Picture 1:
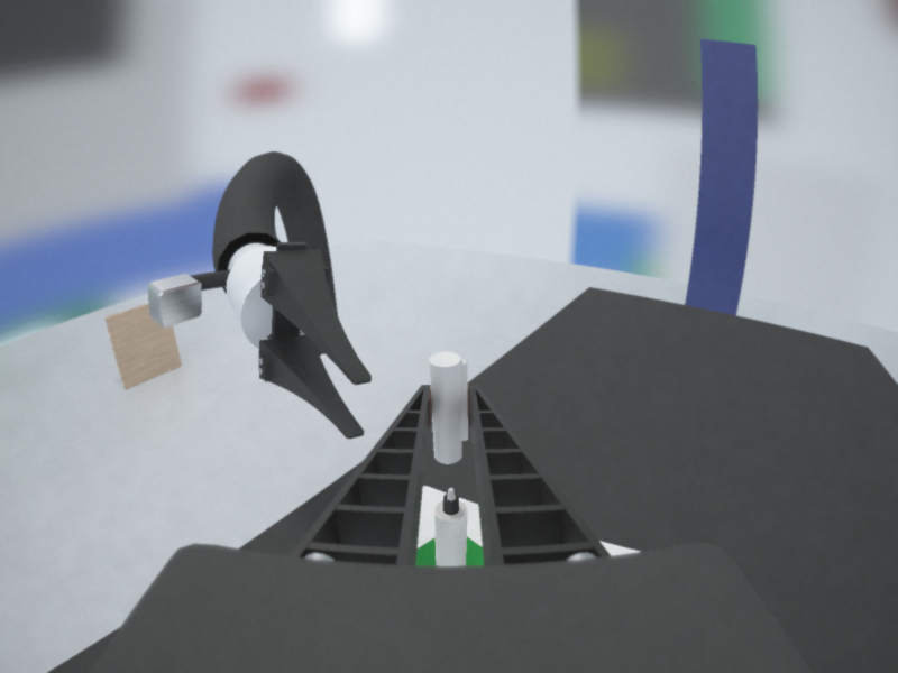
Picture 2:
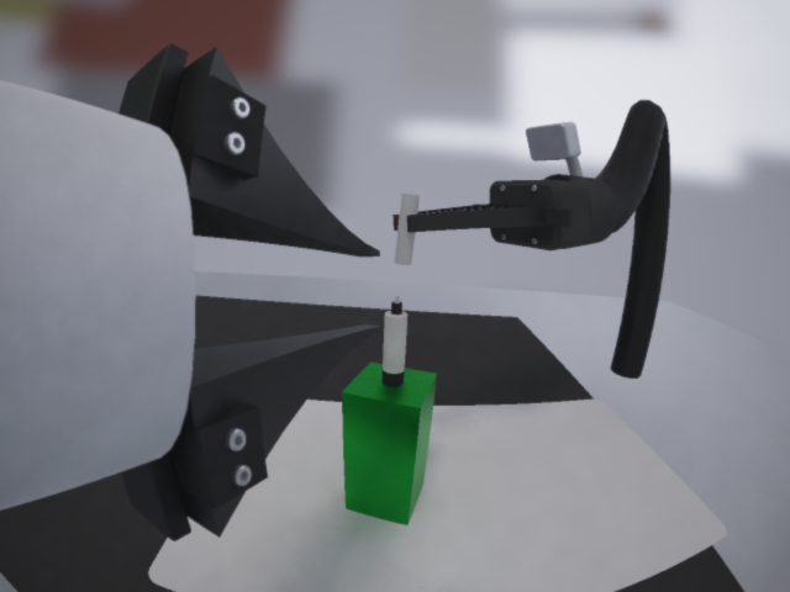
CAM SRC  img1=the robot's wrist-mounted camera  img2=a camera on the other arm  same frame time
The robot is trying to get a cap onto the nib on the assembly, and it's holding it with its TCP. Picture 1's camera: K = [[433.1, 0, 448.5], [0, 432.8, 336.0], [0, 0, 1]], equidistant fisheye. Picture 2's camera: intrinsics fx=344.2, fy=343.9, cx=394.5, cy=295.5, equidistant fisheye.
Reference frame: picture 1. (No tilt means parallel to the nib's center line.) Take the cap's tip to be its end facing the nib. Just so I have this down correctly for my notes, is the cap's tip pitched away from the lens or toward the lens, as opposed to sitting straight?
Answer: Away
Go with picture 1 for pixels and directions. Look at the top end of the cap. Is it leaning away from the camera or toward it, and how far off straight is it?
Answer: Toward the camera, 3 degrees
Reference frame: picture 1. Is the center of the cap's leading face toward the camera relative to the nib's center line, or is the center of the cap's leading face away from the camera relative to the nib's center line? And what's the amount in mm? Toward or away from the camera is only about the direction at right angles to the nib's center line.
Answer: Toward, 2.1 mm
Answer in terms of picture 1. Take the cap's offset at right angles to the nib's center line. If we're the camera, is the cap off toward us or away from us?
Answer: toward us
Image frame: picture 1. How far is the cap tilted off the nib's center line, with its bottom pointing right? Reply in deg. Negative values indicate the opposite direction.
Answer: +1
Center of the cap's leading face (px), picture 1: (448, 455)
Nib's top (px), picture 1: (451, 489)
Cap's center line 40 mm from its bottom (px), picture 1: (445, 369)
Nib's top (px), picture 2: (397, 295)
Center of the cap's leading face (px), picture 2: (402, 263)
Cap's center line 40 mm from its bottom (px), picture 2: (410, 201)
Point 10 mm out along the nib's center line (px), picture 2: (398, 280)
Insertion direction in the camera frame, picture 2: [-0.05, 0.97, 0.22]
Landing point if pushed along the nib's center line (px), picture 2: (401, 295)
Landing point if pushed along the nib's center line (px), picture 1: (448, 492)
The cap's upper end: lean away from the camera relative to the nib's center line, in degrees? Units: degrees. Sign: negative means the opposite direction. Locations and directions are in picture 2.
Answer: 0
